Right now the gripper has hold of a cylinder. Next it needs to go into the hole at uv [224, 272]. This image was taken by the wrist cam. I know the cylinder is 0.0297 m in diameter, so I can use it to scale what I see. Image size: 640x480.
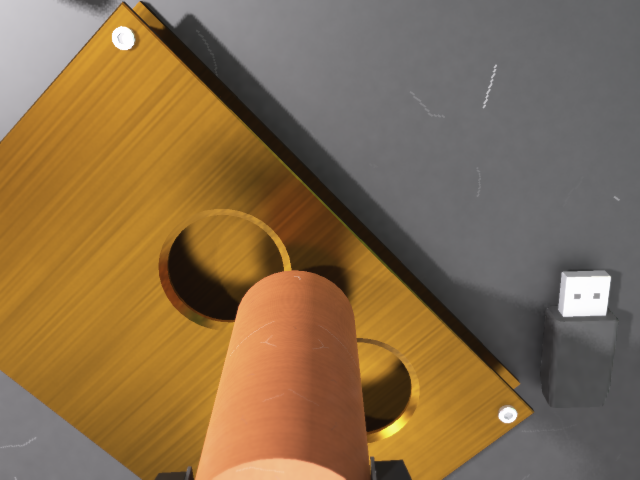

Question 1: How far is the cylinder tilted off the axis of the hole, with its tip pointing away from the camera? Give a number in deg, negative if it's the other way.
-0.6
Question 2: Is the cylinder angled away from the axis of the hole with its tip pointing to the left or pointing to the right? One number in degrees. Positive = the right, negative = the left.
-0.8
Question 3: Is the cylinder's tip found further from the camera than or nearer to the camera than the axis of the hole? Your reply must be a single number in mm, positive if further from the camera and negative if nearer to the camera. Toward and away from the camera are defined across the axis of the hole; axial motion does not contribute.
5.8
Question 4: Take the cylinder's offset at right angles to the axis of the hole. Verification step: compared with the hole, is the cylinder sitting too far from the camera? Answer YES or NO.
YES
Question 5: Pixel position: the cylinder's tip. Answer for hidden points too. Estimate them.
[295, 324]
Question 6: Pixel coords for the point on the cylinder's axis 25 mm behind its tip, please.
[291, 381]
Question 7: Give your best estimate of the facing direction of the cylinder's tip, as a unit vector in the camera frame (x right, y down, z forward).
[0.00, -0.36, 0.93]
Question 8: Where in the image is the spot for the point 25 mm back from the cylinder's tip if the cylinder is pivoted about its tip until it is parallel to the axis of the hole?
[290, 379]
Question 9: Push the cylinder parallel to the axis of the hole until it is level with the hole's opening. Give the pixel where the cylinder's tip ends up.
[297, 308]
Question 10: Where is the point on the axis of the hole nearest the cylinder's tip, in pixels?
[219, 286]
